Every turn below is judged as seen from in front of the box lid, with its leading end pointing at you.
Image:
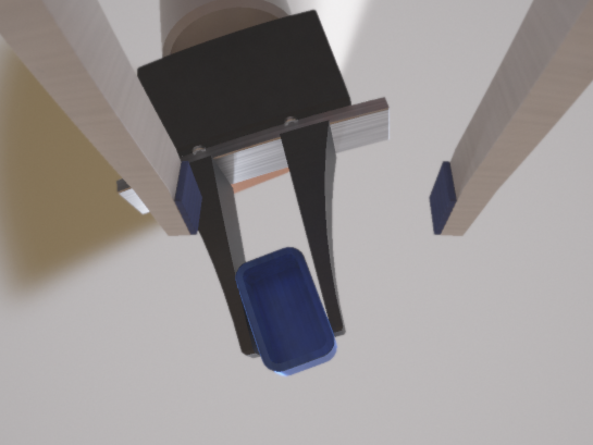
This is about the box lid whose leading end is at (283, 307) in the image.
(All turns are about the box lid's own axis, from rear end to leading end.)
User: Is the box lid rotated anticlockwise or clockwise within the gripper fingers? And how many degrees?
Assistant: anticlockwise, 6.3°
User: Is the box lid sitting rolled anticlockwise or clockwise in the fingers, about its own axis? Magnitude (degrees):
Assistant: anticlockwise, 6.3°
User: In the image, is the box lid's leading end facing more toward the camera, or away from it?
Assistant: toward
